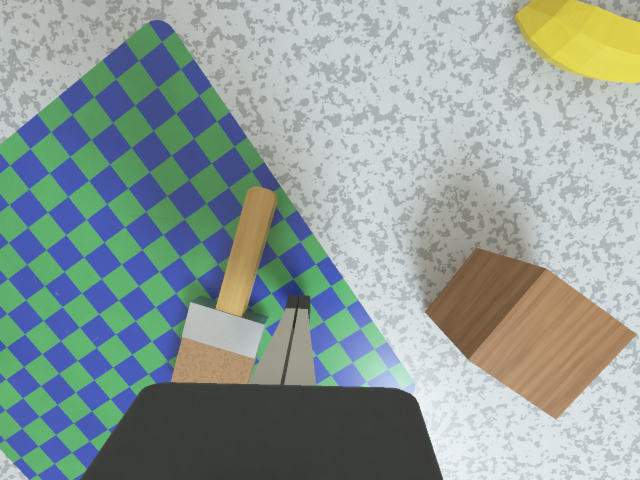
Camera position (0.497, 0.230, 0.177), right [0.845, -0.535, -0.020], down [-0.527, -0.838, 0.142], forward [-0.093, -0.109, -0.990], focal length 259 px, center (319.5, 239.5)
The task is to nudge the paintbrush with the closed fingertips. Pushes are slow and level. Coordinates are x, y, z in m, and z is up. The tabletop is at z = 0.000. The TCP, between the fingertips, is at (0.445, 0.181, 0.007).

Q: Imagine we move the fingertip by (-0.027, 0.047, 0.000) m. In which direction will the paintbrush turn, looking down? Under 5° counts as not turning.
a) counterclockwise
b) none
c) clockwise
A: a

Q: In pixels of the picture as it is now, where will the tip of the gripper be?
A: (228, 266)

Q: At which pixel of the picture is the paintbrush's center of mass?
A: (228, 319)
